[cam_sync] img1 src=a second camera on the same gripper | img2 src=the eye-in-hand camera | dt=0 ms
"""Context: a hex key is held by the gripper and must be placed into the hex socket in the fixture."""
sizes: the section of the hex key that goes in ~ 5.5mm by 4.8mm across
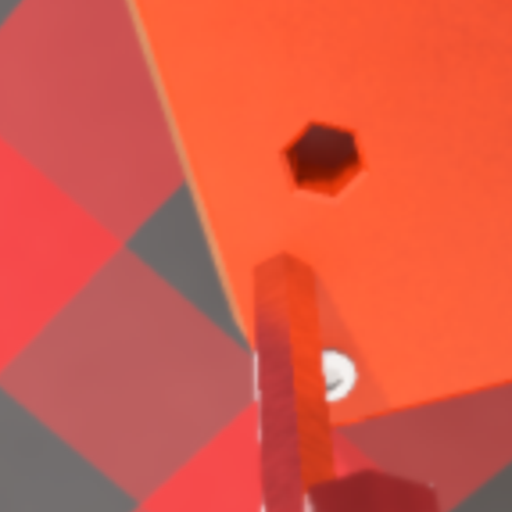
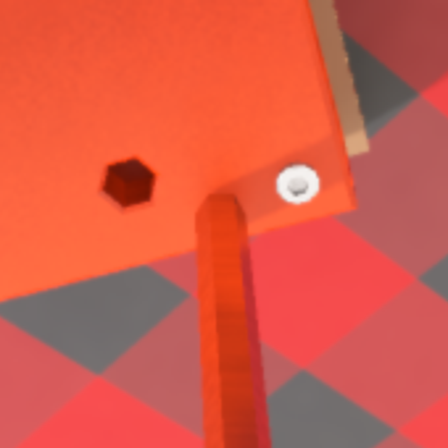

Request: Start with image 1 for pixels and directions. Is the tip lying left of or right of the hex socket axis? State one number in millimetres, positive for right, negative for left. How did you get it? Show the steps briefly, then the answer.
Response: Tip at [282, 280], hex socket at [324, 163]
Gap along the axis ≈ 0.3 mm
Pushed straight in, it lands at [282, 279]
Its miss has a component of 37.9 px left
Scale that way ≈ 12.7 px/mm
Offset = 37.9 / 12.7 = 3.0 mm
Answer: -3.0
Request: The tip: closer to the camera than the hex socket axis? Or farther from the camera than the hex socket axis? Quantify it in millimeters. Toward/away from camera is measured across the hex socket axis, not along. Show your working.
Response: Image 1: tip at [282, 280], hex socket at [324, 163]
Image 2: tip at [220, 212], hex socket at [129, 185]
Let g be the gap along the axis, d the offset away from image 1's camera, and s the offset to the right in image 1
s ≈ -3.0 mm
In image 1 it looks 9.3 mm out along the axis: 0.35 g + 0.94 d + 0.02 s = 9.3
In image 2 it looks 2.2 mm out along the axis: 0.45 g - 0.06 d - 0.89 s = 2.2
Solving: g = 0.3 mm, d = 9.9 mm
Answer: 9.9 mm farther
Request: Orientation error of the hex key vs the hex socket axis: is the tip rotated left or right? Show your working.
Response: Tip at [282, 280]
30 mm back along its center line: [296, 468]
If it were straight, that would be at [273, 463]
The difference has a component of 23.6 px right
At about 14.88 px/mm, that's 23.6 / 14.88 = 1.6 mm
Its tail end leans asin(1.6 / 30) = 3° that way, so its tip points left
Answer: left
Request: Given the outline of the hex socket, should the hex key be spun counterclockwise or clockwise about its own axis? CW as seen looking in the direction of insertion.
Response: counterclockwise
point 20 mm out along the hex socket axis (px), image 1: [323, 267]
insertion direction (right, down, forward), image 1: [0.07, -0.51, 0.86]
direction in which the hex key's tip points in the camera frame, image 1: [0.02, -0.52, 0.85]
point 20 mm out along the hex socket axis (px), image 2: [122, 278]
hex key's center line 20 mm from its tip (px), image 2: [226, 298]
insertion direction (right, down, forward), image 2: [0.03, -0.57, 0.82]
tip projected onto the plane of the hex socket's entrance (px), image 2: [220, 211]
